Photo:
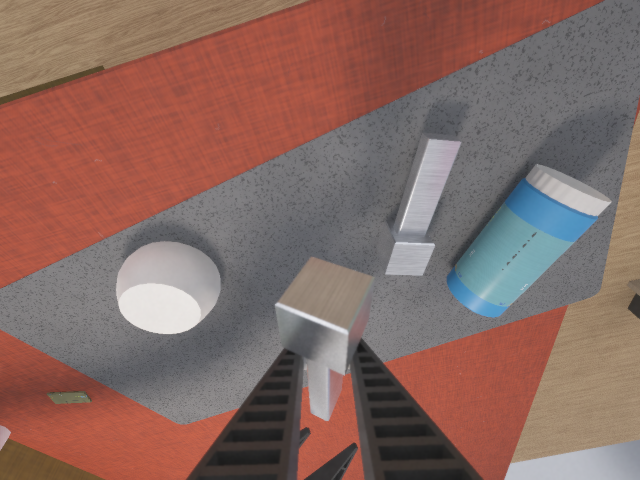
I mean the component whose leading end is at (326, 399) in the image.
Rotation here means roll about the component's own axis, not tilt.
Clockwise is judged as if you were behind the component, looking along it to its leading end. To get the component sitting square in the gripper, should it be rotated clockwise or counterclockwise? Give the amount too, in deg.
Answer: Counterclockwise, 27°
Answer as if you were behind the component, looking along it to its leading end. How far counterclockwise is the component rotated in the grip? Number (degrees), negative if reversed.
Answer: -27
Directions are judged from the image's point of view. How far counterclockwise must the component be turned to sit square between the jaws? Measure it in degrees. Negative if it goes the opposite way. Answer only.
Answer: 27
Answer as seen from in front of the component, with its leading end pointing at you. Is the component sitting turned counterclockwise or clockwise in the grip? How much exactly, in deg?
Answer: Counterclockwise, 27°
